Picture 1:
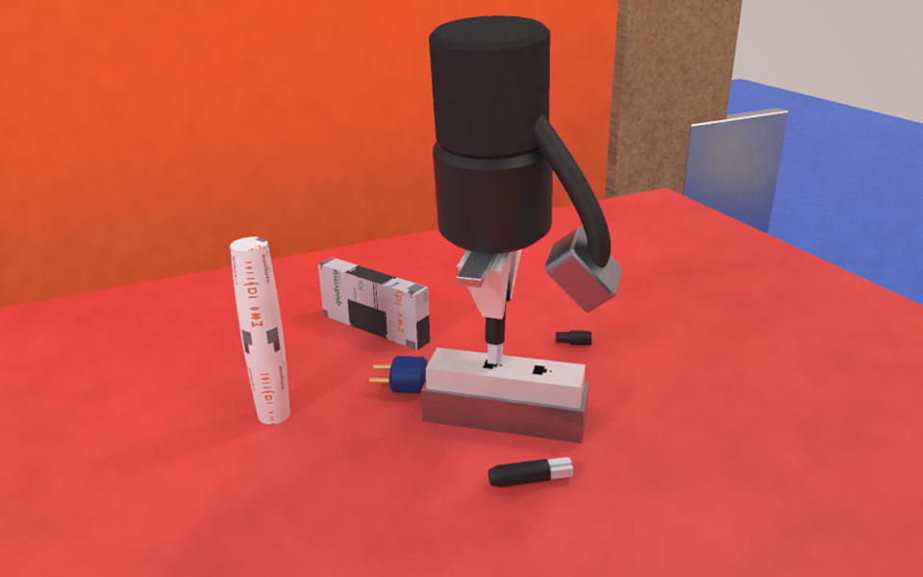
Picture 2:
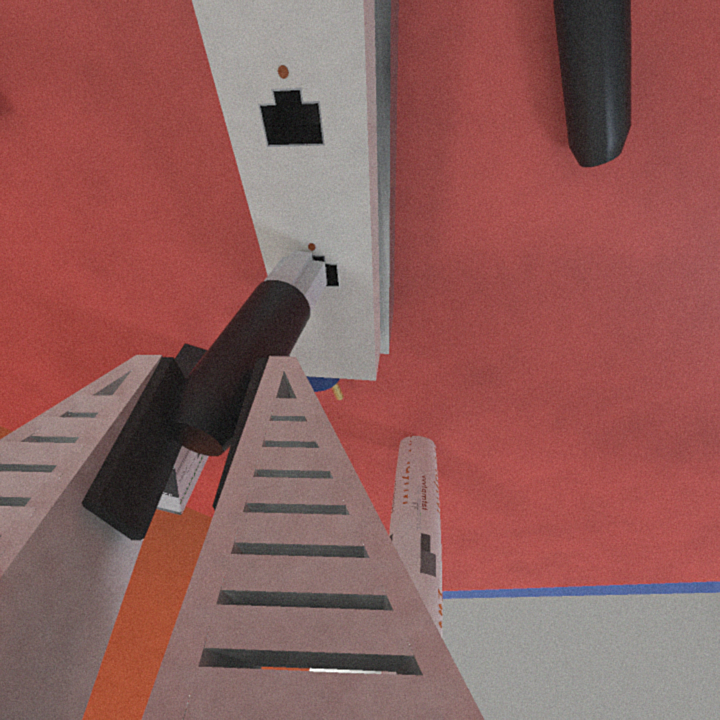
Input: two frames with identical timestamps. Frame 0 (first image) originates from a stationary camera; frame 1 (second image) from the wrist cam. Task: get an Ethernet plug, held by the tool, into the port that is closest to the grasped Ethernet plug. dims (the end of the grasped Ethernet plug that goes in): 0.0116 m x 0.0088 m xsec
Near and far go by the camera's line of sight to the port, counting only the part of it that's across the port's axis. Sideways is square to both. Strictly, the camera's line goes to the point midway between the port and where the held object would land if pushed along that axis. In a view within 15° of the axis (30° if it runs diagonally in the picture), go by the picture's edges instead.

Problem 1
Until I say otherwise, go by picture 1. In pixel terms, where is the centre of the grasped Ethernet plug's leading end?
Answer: [493, 360]
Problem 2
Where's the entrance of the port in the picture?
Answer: [489, 364]
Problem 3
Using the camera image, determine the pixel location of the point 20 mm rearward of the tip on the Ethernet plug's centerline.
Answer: [494, 334]
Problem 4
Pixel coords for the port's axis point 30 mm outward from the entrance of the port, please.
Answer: [489, 327]
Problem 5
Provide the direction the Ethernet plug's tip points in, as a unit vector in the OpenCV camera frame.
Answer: [-0.02, 0.94, 0.34]
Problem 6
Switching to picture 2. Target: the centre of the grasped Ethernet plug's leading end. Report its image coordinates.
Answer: [305, 269]
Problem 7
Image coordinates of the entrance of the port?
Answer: [316, 275]
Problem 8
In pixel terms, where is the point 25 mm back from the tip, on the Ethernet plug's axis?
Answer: [265, 330]
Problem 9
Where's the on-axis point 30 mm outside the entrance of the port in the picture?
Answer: [287, 351]
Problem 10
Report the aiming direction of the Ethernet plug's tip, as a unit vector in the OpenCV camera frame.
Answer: [0.25, -0.71, 0.66]
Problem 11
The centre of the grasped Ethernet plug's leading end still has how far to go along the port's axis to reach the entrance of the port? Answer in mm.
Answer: 2.0 mm
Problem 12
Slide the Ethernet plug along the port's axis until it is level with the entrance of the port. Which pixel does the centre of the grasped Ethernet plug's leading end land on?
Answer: [307, 265]
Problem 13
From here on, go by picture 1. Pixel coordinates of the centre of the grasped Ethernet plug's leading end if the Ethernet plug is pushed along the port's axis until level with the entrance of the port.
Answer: [493, 363]
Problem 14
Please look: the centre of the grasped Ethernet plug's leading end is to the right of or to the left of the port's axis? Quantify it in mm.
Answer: 3.2 mm right
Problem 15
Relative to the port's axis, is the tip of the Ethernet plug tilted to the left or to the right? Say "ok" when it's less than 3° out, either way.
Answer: ok
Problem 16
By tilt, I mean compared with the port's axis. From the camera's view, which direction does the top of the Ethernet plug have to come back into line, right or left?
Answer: Left
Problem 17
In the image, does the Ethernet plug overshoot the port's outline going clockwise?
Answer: Yes.
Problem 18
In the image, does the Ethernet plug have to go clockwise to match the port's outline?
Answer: No.
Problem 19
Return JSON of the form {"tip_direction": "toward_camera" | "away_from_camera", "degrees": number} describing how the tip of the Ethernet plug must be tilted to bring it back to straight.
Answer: {"tip_direction": "away_from_camera", "degrees": 6}
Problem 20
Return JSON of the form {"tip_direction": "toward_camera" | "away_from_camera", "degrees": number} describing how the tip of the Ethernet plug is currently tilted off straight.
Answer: {"tip_direction": "toward_camera", "degrees": 6}
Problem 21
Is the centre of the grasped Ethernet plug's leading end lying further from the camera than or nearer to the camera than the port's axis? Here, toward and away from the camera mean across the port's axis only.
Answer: further
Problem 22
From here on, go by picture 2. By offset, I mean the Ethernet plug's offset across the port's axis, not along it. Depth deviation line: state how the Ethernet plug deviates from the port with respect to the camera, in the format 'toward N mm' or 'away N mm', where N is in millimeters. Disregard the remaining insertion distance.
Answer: toward 1.5 mm
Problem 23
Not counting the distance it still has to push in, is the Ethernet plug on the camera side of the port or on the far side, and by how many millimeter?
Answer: On the camera side, 1.5 mm.
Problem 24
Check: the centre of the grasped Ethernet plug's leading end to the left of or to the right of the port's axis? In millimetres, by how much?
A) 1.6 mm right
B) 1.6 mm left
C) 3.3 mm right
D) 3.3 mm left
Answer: D
